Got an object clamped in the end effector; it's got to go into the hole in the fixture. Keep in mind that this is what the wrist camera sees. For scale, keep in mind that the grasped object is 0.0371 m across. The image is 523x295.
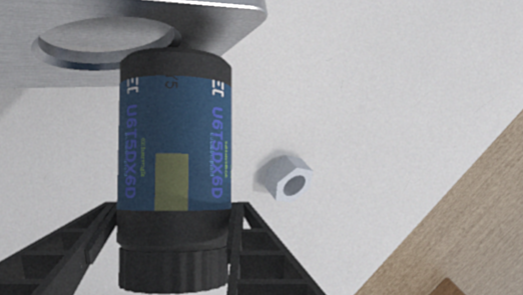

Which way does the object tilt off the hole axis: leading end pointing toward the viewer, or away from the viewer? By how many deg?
4 deg toward
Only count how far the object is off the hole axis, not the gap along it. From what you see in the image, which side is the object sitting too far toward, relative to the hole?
The right
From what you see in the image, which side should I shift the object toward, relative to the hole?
The left
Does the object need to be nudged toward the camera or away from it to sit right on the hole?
Toward it
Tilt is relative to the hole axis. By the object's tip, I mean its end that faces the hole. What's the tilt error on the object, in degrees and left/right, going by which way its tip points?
10° right
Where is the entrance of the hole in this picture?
[109, 47]
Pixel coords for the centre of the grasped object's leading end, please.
[176, 61]
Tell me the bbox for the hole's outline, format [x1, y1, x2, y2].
[38, 19, 175, 68]
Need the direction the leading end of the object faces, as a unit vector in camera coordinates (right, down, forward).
[0.00, -1.00, 0.07]
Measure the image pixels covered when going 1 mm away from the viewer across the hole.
1.2
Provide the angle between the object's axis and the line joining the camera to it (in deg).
75
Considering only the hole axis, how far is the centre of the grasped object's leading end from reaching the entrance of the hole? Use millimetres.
3.1 mm
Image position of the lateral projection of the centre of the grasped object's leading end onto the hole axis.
[111, 56]
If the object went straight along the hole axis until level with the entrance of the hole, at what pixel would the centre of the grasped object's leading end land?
[175, 53]
